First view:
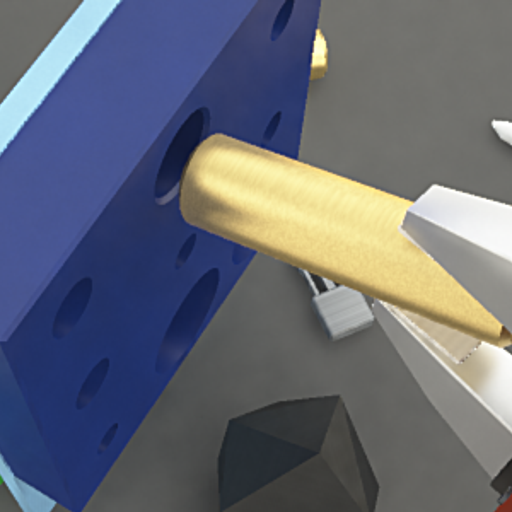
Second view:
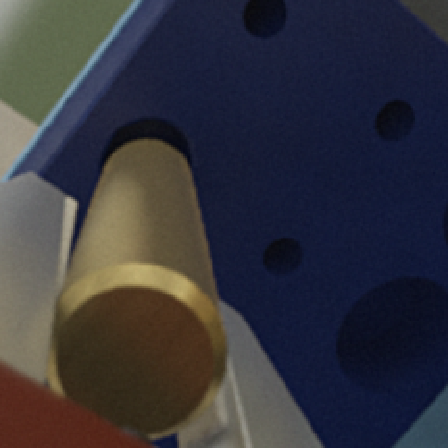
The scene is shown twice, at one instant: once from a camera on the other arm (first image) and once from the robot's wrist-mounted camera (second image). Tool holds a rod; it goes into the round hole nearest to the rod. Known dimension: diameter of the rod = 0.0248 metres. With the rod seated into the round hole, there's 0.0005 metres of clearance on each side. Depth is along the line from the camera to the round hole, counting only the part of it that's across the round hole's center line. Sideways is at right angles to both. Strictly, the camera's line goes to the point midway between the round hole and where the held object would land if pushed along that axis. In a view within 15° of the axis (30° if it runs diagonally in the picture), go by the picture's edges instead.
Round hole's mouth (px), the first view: [182, 156]
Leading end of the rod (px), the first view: [200, 177]
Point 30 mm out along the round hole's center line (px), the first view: [278, 207]
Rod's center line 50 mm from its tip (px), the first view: [367, 240]
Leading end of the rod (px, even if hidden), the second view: [147, 182]
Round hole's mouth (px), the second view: [148, 164]
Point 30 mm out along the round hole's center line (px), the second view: [168, 209]
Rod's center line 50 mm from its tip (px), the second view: [142, 246]
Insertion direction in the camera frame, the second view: [-0.15, -0.25, 0.96]
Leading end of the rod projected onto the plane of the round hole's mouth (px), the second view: [143, 172]
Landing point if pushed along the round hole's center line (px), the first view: [176, 164]
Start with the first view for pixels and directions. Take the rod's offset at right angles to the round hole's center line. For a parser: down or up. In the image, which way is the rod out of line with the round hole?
down
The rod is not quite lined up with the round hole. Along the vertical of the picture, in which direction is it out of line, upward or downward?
Downward
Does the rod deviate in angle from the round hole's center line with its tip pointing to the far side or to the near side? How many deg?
Far side, 11 degrees
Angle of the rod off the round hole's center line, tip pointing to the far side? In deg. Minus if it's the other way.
11
